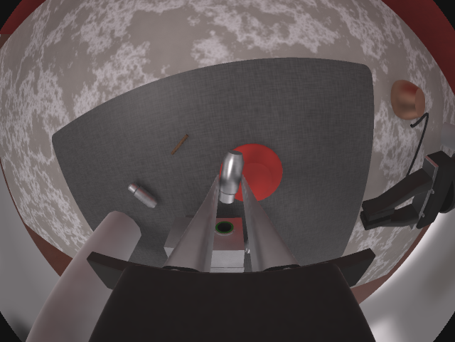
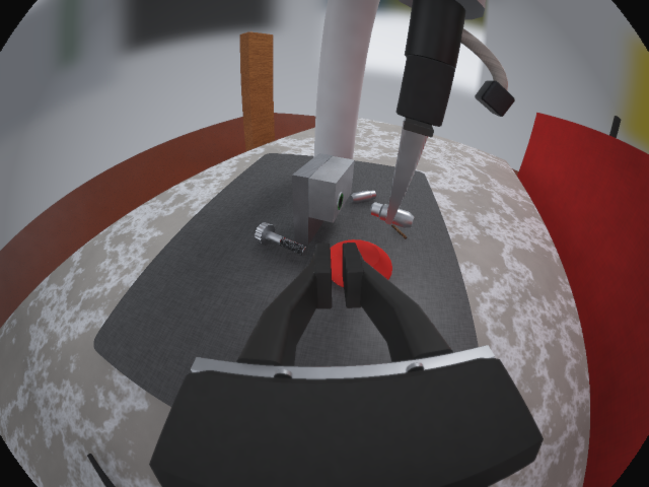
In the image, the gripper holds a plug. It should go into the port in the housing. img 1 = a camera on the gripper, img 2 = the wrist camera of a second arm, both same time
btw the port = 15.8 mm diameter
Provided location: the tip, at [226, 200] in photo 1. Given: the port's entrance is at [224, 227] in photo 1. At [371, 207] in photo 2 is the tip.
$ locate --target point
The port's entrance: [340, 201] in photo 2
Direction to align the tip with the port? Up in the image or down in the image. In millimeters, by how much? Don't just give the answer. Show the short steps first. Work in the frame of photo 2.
Tip at [371, 207], port at [340, 201]
Gap along the axis ≈ 38.0 mm
Pushed straight in, it lands at [340, 200]
Its miss has a component of 1.0 px up in the image
Scale that way ≈ 0.84 px/mm
Offset = 1.0 / 0.84 = 1.2 mm
Final answer: Down, 1.2 mm
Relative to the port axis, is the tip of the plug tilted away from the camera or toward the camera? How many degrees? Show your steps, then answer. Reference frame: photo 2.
If it were straight, the plug would be seen about 85° from end-on
It's seen about 76° from end-on
Its tail end leans 85 - 76 = 9° toward the camera, so its tip points away from the camera
Final answer: Away, 9°
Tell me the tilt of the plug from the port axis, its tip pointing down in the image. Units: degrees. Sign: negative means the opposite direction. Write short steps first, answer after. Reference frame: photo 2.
Tip at [371, 207]
30 mm back along its center line: [396, 216]
If it were straight, that would be at [397, 214]
The difference has a component of 2.4 px down in the image
At about 0.89 px/mm, that's 2.4 / 0.89 = 2.7 mm
Its tail end leans asin(2.7 / 30) = 5° that way, so its tip points up in the image
Final answer: -5
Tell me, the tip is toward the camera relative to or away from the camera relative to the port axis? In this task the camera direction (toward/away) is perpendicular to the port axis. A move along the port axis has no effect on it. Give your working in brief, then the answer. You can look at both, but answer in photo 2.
Photo 2: tip at [371, 207], port at [340, 201]
Photo 1: tip at [226, 200], port at [224, 227]
Let g be the gap along the axis, d the offset away from photo 2's camera, and s the offset downward in photo 2
s ≈ -1.2 mm
In photo 2 it looks 36.2 mm out along the axis: 0.98 g + 0.21 d = 36.2
In photo 1 it looks 2.6 mm across the axis (right is positive): -0.84 d + 0.55 s = 2.6
Solving: g = 37.8 mm, d = -3.9 mm
Final answer: Toward
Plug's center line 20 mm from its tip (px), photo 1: [229, 183]
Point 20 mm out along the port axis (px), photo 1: [223, 213]
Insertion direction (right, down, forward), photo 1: [0.02, 0.92, 0.40]
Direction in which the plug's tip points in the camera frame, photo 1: [-0.16, 0.90, 0.40]
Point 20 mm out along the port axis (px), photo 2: [356, 205]
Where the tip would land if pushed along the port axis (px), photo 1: [226, 228]
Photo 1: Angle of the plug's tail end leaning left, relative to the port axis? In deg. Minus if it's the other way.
-11
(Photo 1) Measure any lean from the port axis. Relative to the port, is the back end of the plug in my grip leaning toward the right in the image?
Yes
